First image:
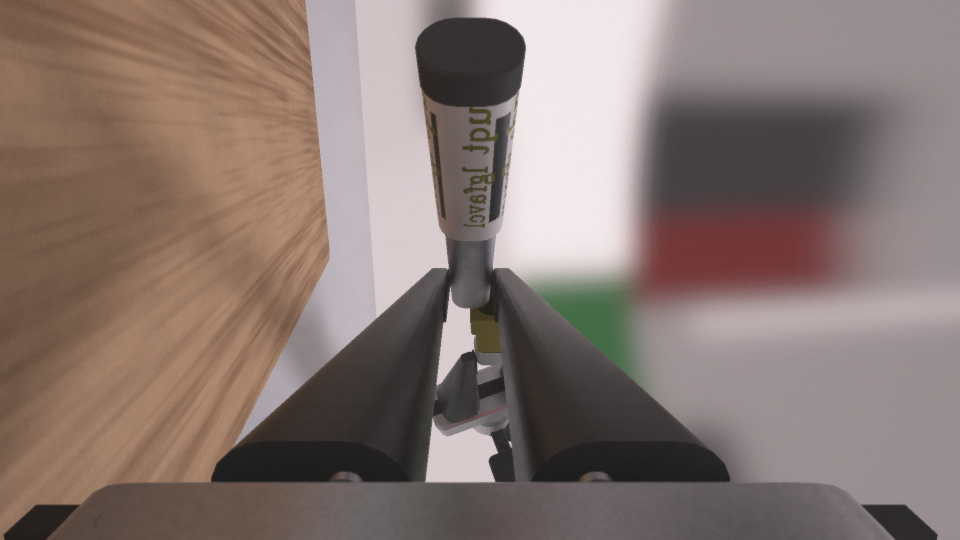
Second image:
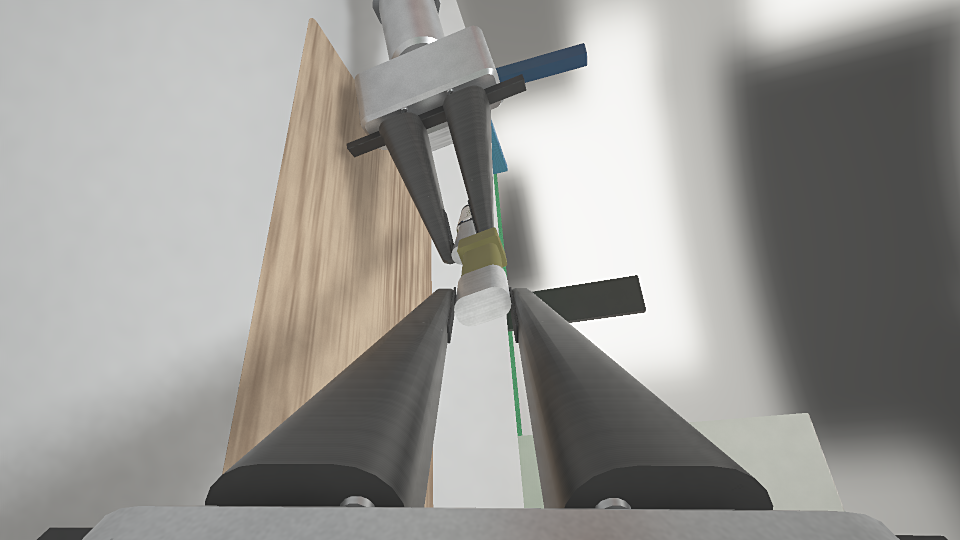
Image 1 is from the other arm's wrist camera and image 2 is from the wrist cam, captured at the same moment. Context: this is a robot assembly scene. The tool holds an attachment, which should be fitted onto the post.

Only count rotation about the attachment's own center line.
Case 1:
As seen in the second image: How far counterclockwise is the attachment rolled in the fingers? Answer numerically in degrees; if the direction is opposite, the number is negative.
20.1
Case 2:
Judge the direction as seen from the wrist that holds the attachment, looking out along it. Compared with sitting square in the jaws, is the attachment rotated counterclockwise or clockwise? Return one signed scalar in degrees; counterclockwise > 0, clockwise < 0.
20.1
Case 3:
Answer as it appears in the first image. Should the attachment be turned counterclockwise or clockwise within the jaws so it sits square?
counterclockwise
